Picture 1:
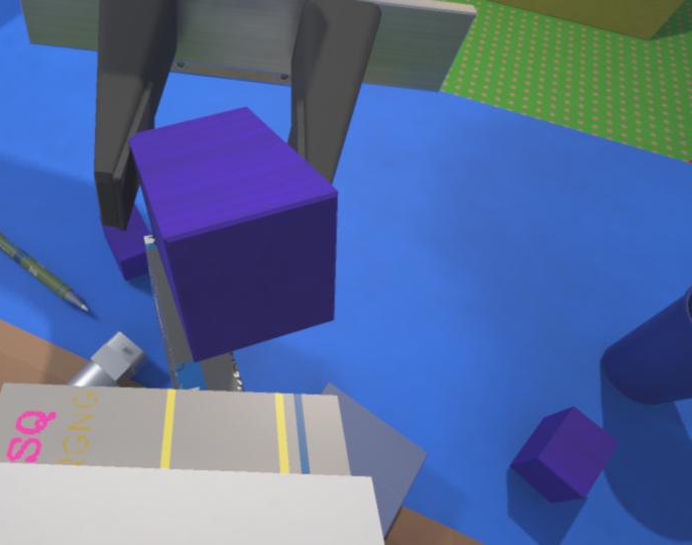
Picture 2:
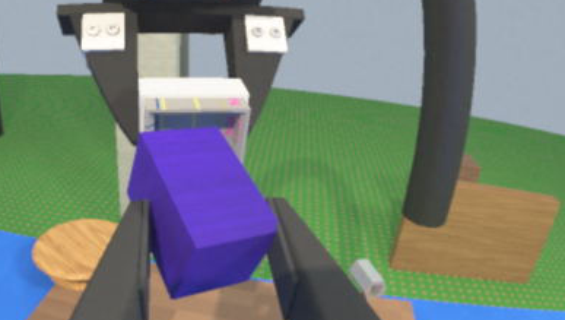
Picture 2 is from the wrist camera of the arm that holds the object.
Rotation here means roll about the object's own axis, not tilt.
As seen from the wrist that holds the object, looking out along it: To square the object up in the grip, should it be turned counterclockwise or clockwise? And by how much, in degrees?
Counterclockwise, 14°

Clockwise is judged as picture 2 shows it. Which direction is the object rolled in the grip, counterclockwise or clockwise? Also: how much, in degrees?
Clockwise, 14°

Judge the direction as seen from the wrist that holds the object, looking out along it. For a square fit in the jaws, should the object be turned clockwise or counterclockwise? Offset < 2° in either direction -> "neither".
Counterclockwise

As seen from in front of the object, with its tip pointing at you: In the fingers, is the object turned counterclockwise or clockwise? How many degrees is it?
Counterclockwise, 14°
